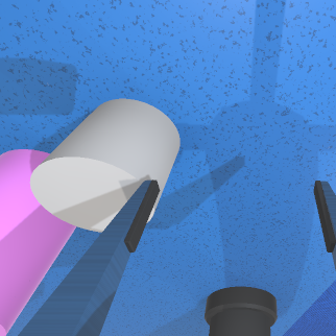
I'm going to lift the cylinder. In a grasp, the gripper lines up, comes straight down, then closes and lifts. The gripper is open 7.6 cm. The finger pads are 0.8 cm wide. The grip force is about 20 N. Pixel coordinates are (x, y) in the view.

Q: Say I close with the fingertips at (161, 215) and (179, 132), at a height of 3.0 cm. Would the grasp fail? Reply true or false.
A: true
